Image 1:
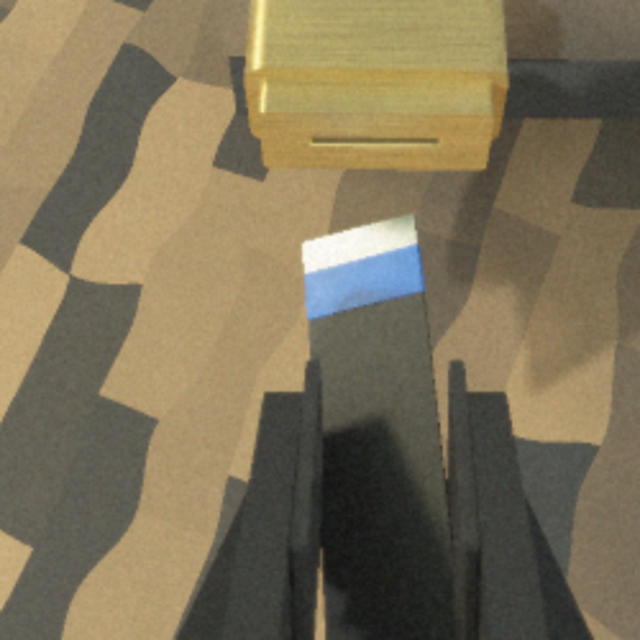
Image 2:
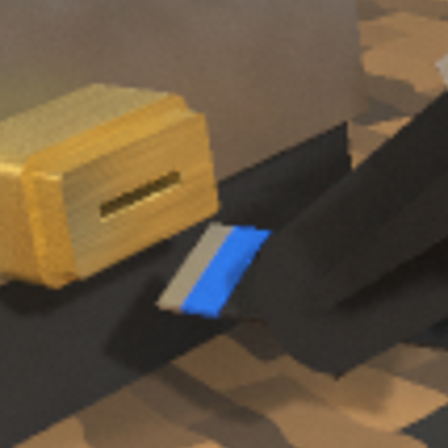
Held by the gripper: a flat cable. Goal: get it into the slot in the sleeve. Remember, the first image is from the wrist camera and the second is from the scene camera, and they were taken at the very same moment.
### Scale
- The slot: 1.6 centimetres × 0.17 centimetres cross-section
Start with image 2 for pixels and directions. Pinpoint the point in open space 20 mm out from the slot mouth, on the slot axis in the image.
(253, 212)
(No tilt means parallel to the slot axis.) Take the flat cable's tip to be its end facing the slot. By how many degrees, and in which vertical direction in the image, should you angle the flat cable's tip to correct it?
2° up
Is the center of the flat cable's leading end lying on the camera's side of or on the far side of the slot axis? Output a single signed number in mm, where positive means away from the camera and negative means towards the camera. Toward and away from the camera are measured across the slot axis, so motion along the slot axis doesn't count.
2
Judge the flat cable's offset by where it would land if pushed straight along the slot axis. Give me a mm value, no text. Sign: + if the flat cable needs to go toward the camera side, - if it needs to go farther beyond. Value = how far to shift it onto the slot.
2
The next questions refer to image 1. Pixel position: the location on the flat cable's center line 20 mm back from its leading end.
(372, 389)
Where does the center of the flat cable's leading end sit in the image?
(359, 229)
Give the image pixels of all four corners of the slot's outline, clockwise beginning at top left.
(311, 138), (439, 139), (439, 146), (311, 145)
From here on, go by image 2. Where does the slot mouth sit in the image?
(142, 194)
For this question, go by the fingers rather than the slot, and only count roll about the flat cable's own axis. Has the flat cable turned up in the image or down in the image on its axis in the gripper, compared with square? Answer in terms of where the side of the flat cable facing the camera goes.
down
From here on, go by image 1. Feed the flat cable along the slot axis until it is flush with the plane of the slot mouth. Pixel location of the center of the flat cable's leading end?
(359, 173)
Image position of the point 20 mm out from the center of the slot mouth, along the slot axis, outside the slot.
(374, 296)
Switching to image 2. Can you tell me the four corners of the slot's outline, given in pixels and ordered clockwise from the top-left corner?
(100, 206), (180, 169), (183, 181), (103, 219)
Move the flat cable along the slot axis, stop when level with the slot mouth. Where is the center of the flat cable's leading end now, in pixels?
(143, 257)
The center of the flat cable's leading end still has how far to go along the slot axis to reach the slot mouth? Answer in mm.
8 mm
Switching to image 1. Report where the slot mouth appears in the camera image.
(375, 142)
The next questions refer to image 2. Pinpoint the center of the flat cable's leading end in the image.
(185, 265)
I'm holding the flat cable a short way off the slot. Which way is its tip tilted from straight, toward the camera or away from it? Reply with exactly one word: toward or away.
toward
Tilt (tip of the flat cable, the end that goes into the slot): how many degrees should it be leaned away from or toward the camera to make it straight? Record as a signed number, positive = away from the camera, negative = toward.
5°
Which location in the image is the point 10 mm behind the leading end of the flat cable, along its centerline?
(245, 273)
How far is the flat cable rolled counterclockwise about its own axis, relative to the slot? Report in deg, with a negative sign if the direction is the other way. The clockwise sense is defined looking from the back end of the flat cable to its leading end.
24
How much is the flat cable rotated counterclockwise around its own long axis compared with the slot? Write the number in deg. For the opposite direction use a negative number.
24
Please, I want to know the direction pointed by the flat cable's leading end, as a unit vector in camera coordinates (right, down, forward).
[-0.86, -0.21, 0.46]
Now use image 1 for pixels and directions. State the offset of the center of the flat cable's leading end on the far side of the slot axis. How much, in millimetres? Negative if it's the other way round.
8
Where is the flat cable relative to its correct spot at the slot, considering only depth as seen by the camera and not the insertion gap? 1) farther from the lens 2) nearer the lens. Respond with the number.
1
